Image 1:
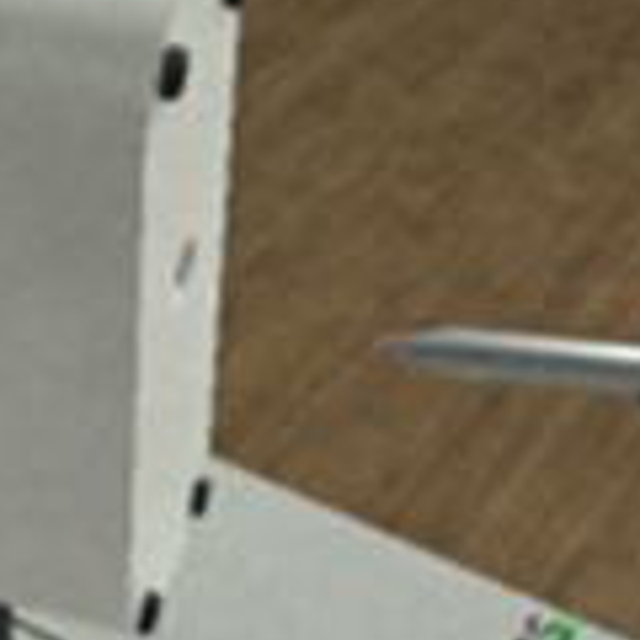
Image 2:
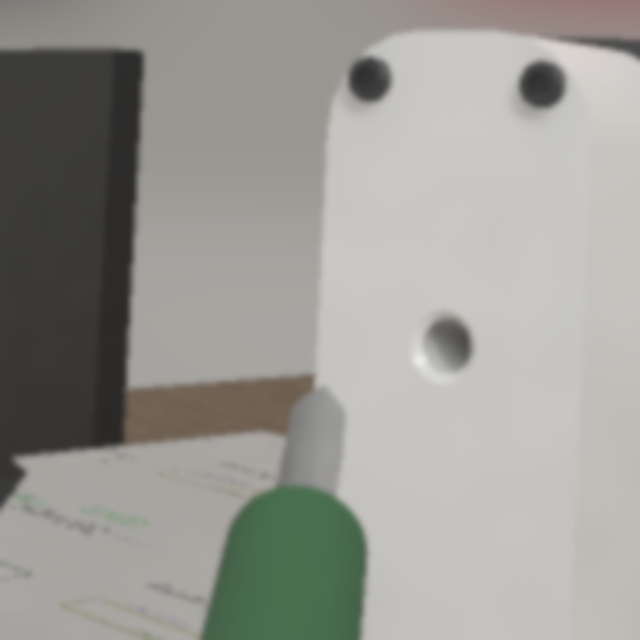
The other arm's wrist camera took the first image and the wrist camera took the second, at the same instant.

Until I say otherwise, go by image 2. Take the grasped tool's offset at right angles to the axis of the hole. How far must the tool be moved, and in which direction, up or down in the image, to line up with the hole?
2.1 mm up
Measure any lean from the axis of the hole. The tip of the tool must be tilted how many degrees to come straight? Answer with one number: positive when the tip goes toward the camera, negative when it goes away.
+25°
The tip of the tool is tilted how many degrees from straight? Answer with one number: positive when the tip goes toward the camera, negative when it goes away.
-25°
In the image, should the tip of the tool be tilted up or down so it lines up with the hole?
down
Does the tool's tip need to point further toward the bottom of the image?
Yes
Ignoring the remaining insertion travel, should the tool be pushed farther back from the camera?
No.
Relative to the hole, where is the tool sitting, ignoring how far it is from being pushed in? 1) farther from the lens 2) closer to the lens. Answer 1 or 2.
1
